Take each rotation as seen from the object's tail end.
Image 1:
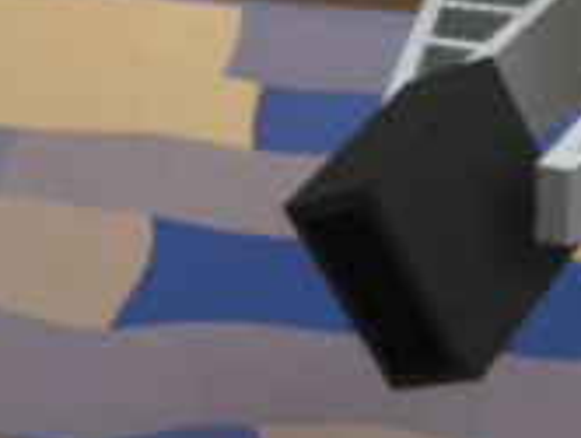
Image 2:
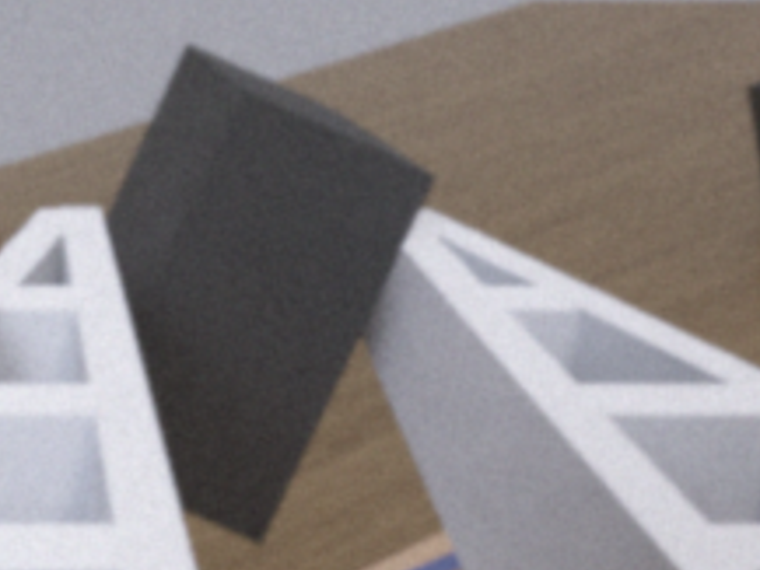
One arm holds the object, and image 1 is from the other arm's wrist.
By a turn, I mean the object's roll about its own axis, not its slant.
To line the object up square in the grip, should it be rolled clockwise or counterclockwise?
counterclockwise

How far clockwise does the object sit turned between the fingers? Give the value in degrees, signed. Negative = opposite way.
24
